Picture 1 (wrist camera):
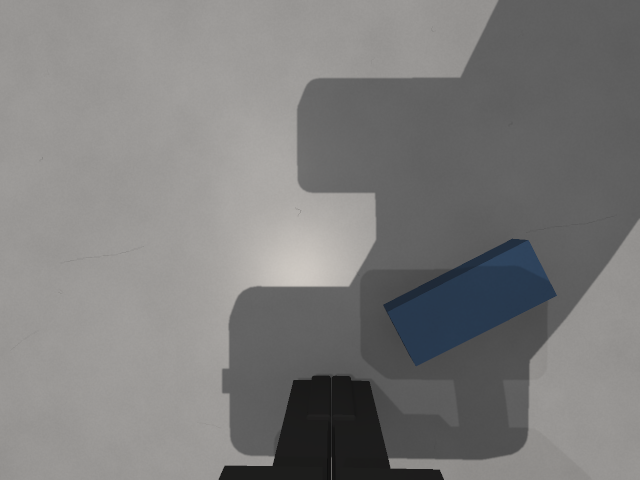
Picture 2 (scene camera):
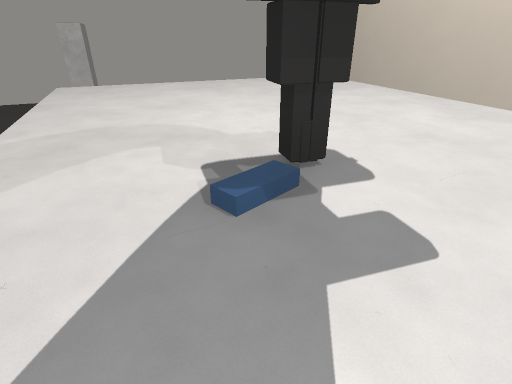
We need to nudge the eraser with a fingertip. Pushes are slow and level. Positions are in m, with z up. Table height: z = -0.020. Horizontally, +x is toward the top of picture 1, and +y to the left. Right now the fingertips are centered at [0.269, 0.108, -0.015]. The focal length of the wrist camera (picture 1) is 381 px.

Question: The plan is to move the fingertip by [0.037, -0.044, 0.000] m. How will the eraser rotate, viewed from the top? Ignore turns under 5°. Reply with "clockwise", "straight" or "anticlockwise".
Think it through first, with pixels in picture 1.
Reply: The push goes from [331, 409] to [446, 315].
In picture 1, it goes mostly right.
The center of mass is at [465, 300].
The push's line passes through the center of mass.
Pushing right, through the center of mass, slides it with almost no turn.
Answer: straight
